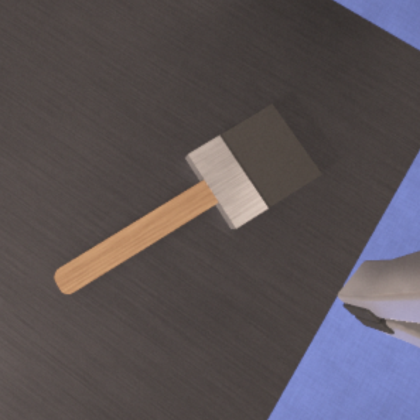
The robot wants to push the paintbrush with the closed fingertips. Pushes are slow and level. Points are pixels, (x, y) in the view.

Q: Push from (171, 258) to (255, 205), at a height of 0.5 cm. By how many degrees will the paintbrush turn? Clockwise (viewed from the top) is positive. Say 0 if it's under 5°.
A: -17

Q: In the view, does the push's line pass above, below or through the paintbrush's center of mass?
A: Below it

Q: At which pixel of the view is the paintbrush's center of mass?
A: (210, 191)

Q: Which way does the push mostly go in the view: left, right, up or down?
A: right
